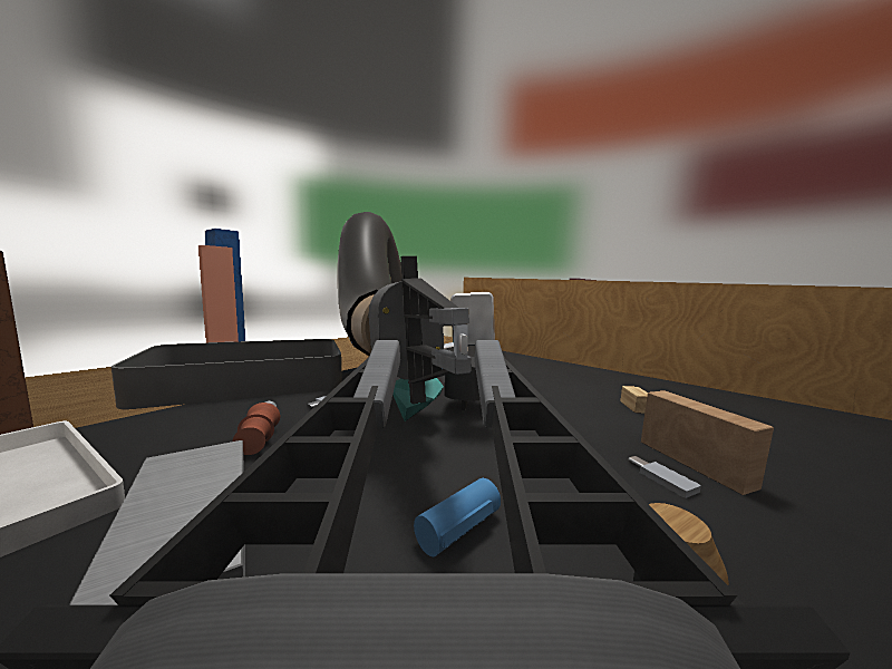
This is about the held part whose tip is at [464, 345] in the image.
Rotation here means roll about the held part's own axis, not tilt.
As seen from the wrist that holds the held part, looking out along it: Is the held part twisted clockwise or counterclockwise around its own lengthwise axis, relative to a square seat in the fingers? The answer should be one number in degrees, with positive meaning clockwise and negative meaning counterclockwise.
-3

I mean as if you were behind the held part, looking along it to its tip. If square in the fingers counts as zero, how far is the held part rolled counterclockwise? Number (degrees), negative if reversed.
+3

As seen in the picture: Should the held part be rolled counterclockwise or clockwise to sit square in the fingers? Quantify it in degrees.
3° counterclockwise
